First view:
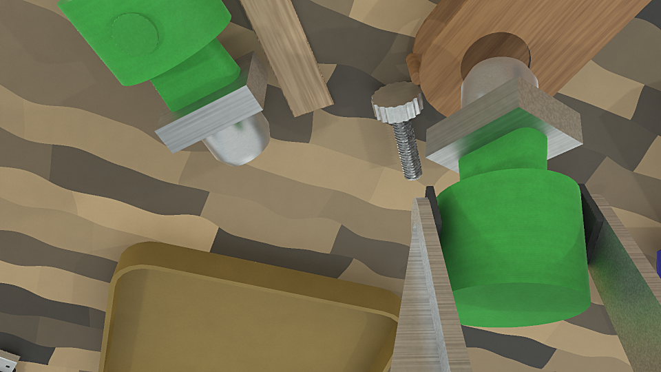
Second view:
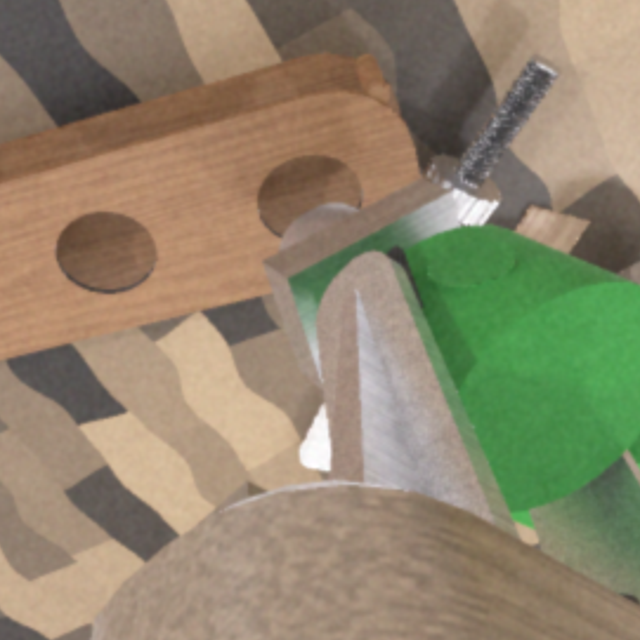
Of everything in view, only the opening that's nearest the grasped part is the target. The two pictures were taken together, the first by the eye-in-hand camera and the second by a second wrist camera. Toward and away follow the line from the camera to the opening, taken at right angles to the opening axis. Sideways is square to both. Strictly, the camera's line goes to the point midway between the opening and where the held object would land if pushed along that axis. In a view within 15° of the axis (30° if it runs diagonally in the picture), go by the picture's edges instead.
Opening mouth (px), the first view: [495, 65]
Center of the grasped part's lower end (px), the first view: [498, 76]
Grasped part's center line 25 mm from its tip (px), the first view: [500, 140]
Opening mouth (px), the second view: [309, 200]
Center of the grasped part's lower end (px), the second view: [317, 250]
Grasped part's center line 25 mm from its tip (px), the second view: [377, 287]
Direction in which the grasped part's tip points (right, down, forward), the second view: [-0.37, -0.34, 0.87]
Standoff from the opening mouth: 14 mm
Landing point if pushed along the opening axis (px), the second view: [310, 215]
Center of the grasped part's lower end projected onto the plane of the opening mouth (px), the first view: [489, 57]
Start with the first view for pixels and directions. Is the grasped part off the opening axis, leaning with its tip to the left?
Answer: No
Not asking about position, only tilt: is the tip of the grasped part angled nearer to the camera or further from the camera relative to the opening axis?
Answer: Nearer
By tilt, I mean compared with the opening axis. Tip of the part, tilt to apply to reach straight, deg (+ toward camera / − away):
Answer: -18°
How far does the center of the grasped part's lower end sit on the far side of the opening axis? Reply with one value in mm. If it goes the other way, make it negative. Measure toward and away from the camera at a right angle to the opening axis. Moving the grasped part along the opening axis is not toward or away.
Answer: -4
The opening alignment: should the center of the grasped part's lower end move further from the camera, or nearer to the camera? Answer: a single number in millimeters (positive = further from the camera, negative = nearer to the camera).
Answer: 4
